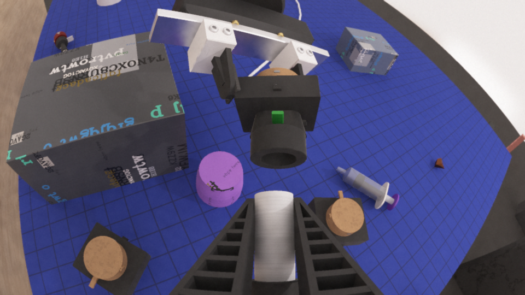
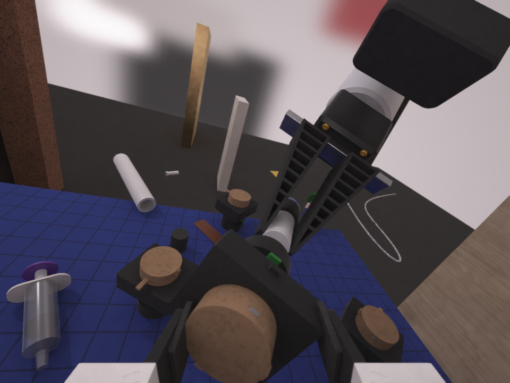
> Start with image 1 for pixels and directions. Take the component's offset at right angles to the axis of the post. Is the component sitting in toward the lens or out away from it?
out
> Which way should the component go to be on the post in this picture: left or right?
left
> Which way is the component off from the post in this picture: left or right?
right
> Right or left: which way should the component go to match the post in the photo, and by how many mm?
Left, 2.6 mm
